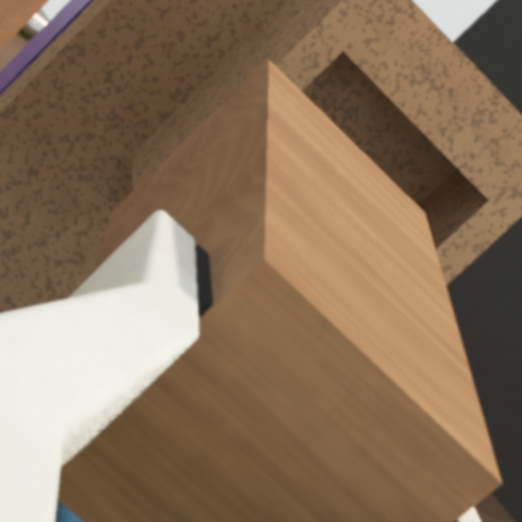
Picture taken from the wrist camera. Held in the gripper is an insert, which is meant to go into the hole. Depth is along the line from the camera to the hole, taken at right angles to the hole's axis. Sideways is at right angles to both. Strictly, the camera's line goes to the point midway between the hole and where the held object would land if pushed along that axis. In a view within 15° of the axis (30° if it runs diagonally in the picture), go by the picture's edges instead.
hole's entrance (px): [338, 202]
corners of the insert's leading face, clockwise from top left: [112, 210], [269, 59], [425, 213], [267, 353]
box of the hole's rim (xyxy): [185, 50, 489, 344]
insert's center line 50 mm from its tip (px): [265, 339]
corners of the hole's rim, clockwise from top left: [185, 203], [343, 50], [489, 200], [333, 344]
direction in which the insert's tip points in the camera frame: [0.05, -0.33, 0.94]
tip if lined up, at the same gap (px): [344, 214]
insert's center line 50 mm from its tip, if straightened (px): [306, 319]
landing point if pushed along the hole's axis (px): [263, 199]
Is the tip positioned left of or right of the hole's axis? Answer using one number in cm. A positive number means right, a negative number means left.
-1.14
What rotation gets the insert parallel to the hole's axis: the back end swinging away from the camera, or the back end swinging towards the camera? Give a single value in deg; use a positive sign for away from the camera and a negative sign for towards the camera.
-0.5
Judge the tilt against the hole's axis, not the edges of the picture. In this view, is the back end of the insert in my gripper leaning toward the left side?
Yes
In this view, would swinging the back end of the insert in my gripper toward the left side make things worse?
Yes
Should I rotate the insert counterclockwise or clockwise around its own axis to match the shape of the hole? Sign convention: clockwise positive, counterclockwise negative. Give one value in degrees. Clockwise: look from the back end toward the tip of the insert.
0.8
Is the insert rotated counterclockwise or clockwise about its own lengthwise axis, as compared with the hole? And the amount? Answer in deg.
counterclockwise, 0.8°
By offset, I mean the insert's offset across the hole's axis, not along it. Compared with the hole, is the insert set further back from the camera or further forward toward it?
Further forward
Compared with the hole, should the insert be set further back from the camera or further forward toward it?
Further back
